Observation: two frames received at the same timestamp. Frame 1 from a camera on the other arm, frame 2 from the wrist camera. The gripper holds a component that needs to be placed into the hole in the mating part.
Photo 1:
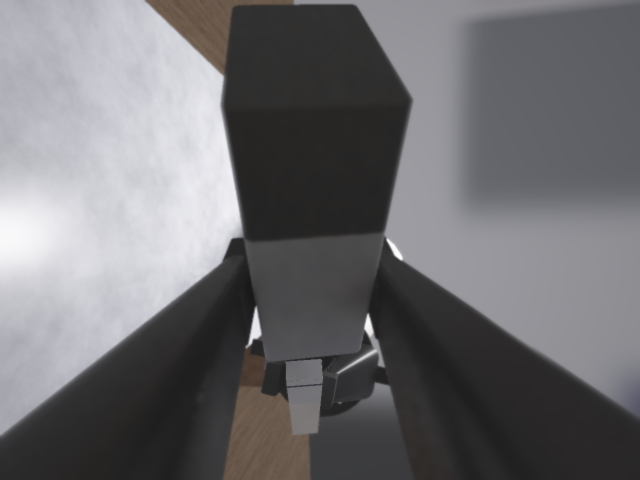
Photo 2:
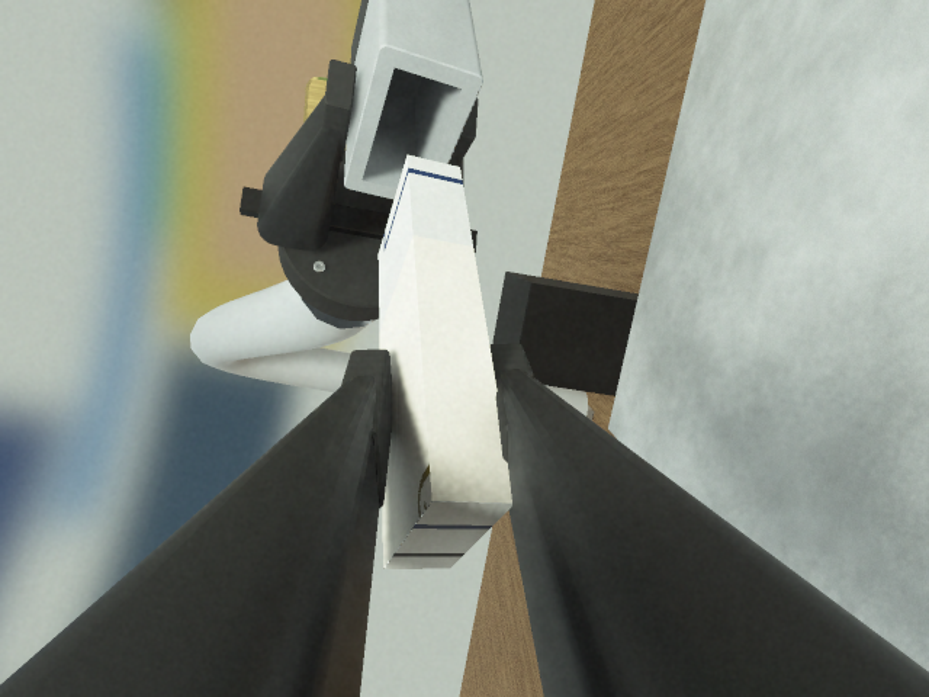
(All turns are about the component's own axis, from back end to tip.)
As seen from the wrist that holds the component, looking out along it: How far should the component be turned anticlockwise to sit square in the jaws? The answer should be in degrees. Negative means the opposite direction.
18.2

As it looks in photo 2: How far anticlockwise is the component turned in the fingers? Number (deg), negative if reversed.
-18.2
